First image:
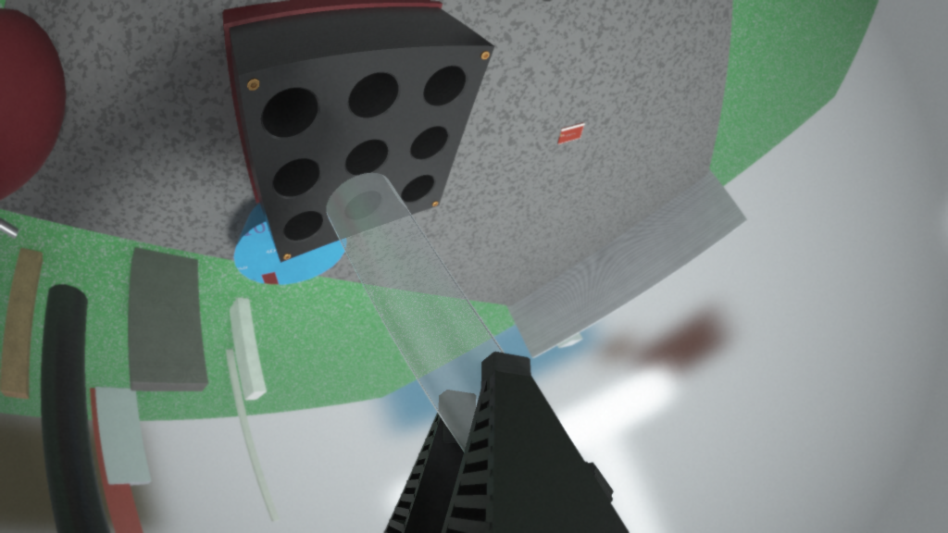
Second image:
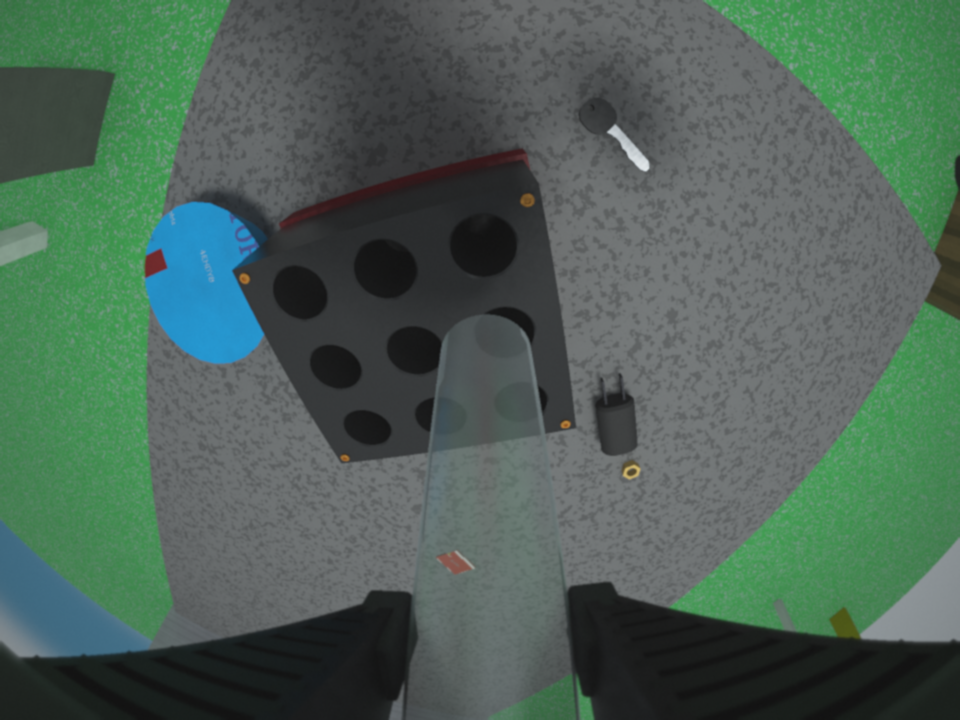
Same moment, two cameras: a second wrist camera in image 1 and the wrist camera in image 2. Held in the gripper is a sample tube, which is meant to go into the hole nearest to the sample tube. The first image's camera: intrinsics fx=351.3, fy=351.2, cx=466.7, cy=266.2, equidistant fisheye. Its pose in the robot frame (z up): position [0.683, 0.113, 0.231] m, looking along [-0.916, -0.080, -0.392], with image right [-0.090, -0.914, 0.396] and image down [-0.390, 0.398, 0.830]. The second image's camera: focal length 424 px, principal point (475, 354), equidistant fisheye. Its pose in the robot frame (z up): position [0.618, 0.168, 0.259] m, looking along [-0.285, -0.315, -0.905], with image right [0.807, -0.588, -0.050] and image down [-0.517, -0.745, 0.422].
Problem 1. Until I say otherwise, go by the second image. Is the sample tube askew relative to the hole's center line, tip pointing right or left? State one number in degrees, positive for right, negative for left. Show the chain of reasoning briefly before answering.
Tip at (485, 351)
50 mm back along its center line: (488, 496)
If it were straight, that would be at (488, 496)
The difference has a component of 0.0 px right
At about 5.13 px/mm, that's 0.0 / 5.13 = 0.0 mm
Its tail end leans asin(0.0 / 50) = 0° that way
Answer: 0

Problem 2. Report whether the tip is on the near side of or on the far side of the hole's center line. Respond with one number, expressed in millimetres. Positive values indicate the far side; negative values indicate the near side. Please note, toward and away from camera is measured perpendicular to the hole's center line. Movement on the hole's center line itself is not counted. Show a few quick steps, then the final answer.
The second image: tip at (485, 351), hole at (483, 247)
The first image: tip at (358, 197), hole at (291, 114)
Let g be the gap along the axis, d the offset away from the second image's camera, and s the offset to the right in the second image
s ≈ 0.0 mm
In the second image it looks 29.4 mm out along the axis: 0.35 g + 0.94 d = 29.4
In the first image it looks 37.3 mm out along the axis: 0.58 g + 0.38 d - 0.72 s = 37.3
Solving: g = 58.0 mm, d = 9.7 mm
Answer: 9.7

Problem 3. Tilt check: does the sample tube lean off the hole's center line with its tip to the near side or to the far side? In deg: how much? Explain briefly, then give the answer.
Tip at (485, 351)
50 mm back along its center line: (488, 496)
If it were straight, that would be at (488, 496)
The difference has a component of 0.0 px to the near side
At about 2.96 px/mm, that's 0.0 / 2.96 = 0.0 mm
Its tail end leans asin(0.0 / 50) = 0° that way
Answer: 0°
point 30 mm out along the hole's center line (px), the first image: (309, 154)
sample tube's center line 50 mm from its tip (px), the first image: (427, 315)
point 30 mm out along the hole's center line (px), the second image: (484, 279)
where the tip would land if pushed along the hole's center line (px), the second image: (484, 270)
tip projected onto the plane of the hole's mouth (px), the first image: (312, 113)
